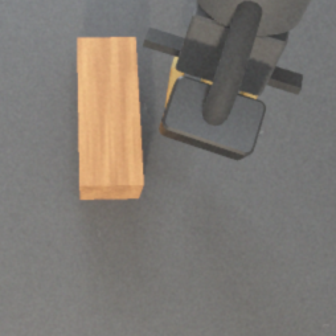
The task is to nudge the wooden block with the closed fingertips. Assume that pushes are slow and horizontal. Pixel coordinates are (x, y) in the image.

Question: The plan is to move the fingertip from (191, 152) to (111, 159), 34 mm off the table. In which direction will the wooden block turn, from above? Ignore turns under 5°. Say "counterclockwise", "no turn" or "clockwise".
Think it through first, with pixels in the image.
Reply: In the image, it goes mostly left.
The center of mass is at (107, 118). Projected to the push's height, it's at (108, 111).
The push's line passes below the center of mass.
Pushing left, below the center of mass, turns it clockwise.
Answer: clockwise
